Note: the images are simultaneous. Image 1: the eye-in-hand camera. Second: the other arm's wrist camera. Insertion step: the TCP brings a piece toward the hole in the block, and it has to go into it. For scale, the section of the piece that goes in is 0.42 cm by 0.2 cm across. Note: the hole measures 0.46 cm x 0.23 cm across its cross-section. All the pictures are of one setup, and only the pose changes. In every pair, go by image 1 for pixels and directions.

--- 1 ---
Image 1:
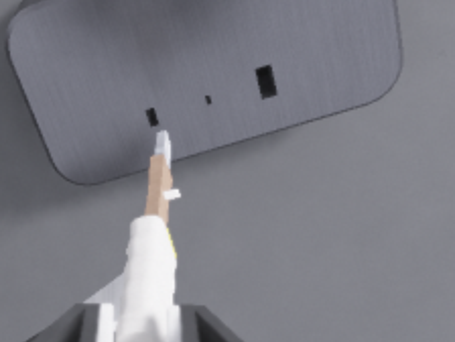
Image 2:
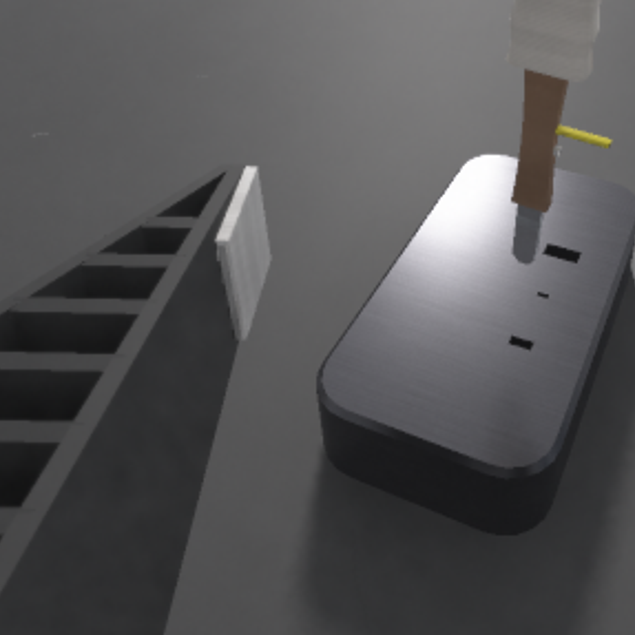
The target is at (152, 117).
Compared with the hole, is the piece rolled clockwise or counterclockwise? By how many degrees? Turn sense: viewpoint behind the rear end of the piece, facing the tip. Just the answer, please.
1.6° clockwise
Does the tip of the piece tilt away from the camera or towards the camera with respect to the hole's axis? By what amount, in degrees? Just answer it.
3.8° towards
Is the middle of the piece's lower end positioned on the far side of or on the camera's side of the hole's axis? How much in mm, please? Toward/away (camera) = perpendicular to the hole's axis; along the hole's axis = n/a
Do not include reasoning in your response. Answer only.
2.6 mm to the camera's side
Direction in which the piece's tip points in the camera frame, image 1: [0.09, -0.63, 0.77]

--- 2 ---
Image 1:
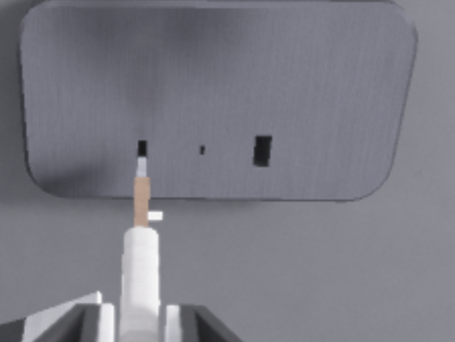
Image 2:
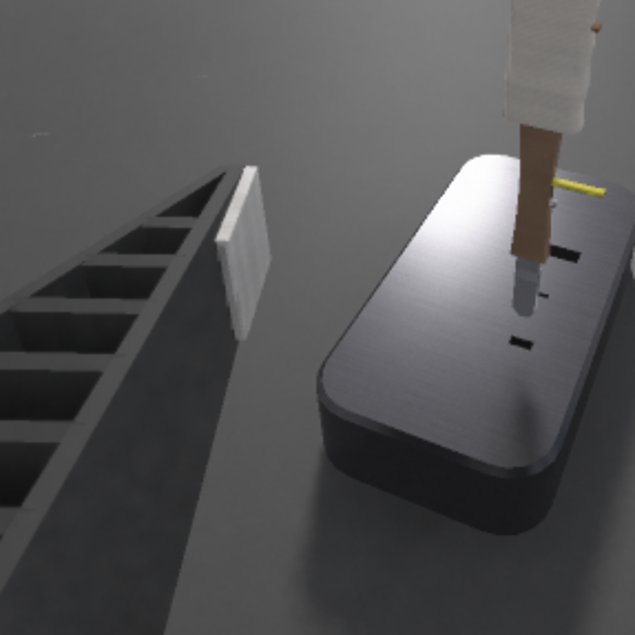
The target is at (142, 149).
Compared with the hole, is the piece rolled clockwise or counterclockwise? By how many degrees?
0.0°
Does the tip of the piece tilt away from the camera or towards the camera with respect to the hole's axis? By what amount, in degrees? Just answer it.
0.0°
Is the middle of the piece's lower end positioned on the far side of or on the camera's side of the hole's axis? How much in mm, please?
0.0 mm
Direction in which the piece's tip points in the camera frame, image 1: [0.03, -0.56, 0.83]

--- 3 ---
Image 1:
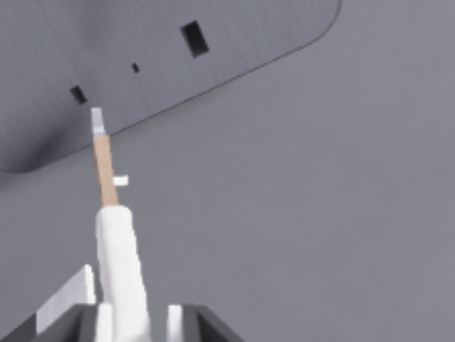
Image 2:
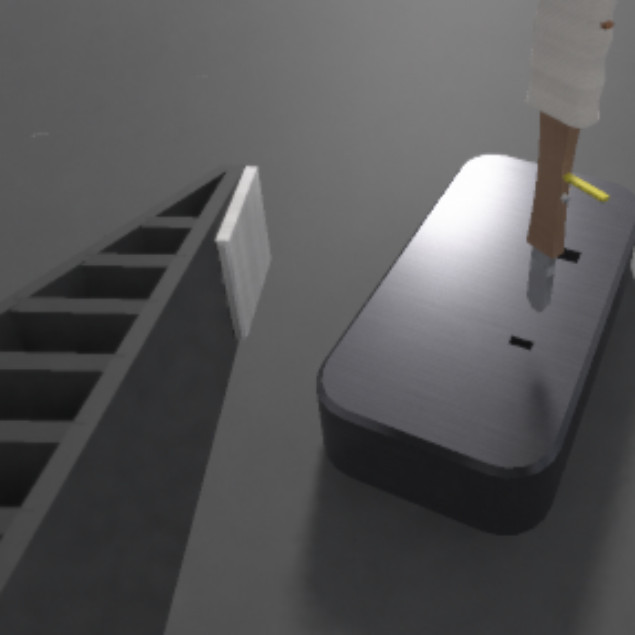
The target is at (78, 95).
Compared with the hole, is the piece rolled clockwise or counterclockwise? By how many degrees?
26.2° clockwise
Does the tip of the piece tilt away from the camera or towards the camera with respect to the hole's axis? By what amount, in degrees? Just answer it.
1.0° away
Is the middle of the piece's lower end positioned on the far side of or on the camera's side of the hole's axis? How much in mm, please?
0.3 mm to the far side
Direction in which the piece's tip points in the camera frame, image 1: [-0.10, -0.69, 0.72]

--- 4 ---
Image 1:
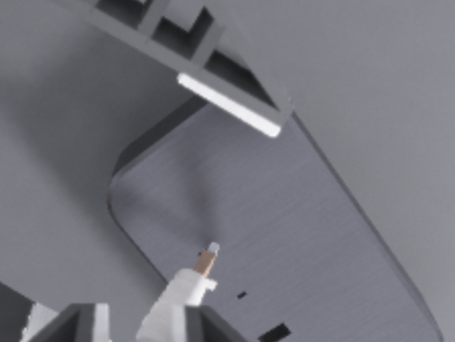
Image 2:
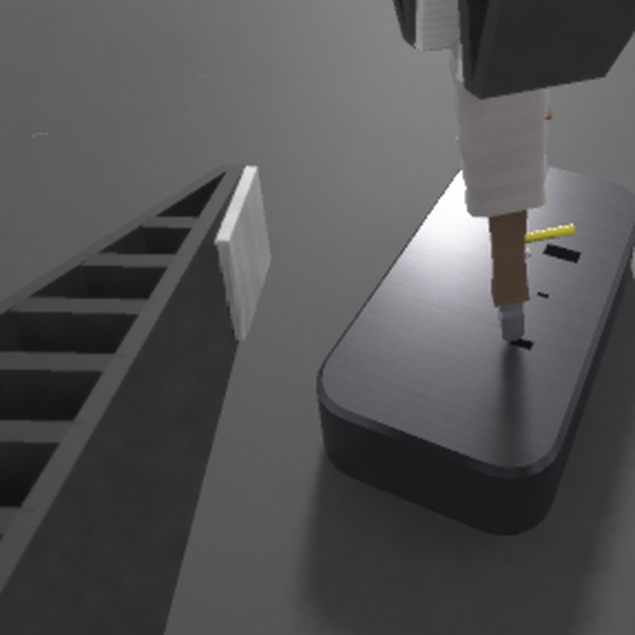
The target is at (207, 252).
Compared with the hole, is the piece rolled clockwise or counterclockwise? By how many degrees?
32.3° counterclockwise
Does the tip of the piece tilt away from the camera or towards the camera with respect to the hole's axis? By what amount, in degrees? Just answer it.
11.8° away
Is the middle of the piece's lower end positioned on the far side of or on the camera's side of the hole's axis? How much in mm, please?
1.0 mm to the camera's side
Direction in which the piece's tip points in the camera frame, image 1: [0.24, -0.29, 0.93]

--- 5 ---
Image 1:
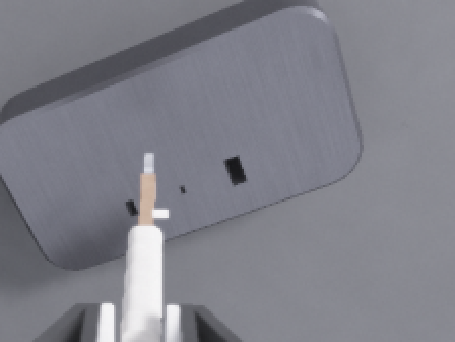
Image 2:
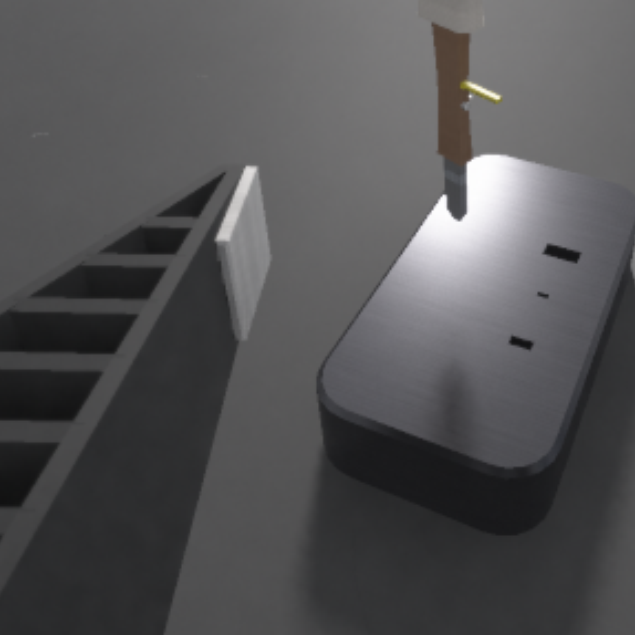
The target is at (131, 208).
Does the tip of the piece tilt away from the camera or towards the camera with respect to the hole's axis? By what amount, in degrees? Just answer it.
1.6° away
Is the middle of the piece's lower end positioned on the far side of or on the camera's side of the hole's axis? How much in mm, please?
21.5 mm to the camera's side
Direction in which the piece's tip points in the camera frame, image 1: [0.05, -0.57, 0.82]

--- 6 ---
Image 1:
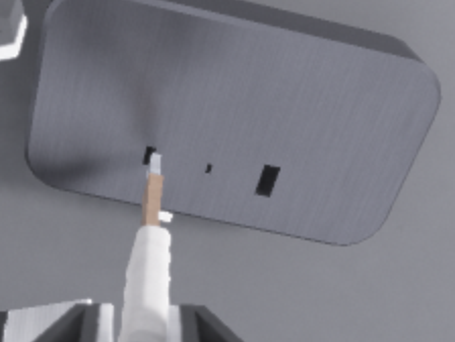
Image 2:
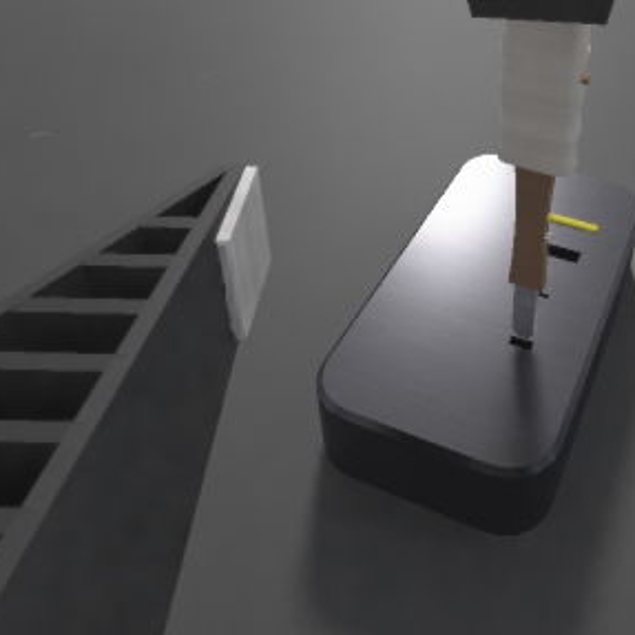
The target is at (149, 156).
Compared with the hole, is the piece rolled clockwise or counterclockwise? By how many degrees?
0.6° clockwise
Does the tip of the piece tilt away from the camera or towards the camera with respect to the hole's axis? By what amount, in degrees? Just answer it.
1.0° away
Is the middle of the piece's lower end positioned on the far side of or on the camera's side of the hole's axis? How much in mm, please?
0.3 mm to the far side
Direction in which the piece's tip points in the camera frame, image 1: [0.06, -0.57, 0.82]
